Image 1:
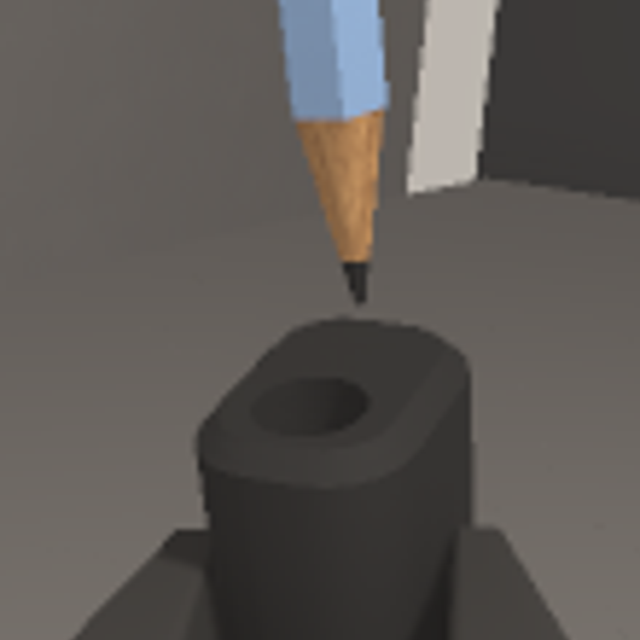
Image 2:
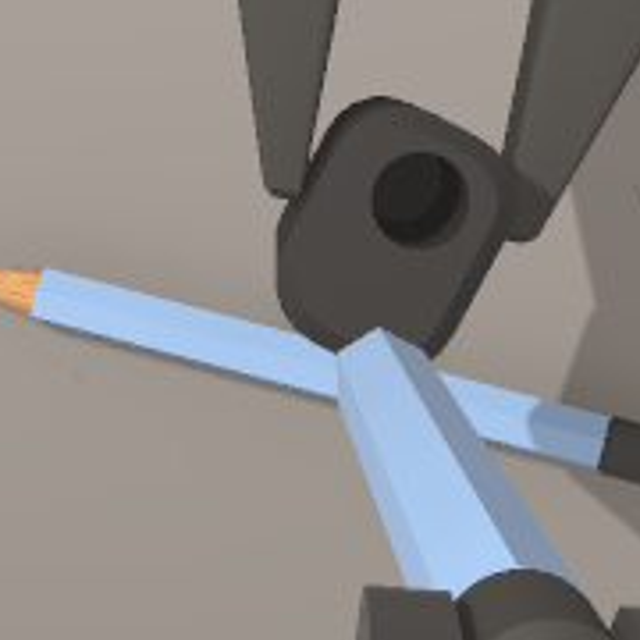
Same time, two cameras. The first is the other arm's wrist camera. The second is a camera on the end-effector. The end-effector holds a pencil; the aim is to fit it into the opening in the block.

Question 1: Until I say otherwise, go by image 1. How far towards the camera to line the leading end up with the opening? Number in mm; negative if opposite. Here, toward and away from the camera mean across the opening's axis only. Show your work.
Leading end at (359, 303), opening at (309, 406)
Gap along the axis ≈ 1.9 mm
Pushed straight in, it lands at (361, 321)
Its miss has a component of 79.4 px away from the camera
Scale that way ≈ 5.08 px/mm
Offset = 79.4 / 5.08 = 15.6 mm
Answer: +15.6
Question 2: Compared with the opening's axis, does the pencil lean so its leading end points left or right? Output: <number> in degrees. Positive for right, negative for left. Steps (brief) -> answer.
Leading end at (359, 303)
20 mm back along its center line: (338, 108)
If it were straight, that would be at (346, 109)
The difference has a component of 8.3 px left
At about 11.06 px/mm, that's 8.3 / 11.06 = 0.8 mm
Its tail end leans asin(0.8 / 20) = 2° that way, so its leading end points right
Answer: +2
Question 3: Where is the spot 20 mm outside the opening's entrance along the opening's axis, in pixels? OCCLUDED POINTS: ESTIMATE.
(290, 196)
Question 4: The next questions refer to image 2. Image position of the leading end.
(364, 345)
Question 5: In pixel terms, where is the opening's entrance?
(420, 200)
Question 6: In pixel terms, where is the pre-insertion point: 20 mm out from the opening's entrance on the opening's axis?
(433, 214)
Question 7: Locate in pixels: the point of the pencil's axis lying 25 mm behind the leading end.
(384, 384)
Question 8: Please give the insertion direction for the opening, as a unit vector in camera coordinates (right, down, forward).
[0.04, -0.08, 1.00]
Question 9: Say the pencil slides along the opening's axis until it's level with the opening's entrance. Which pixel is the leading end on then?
(363, 343)
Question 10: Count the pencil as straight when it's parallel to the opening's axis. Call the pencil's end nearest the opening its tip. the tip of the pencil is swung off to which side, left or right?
left
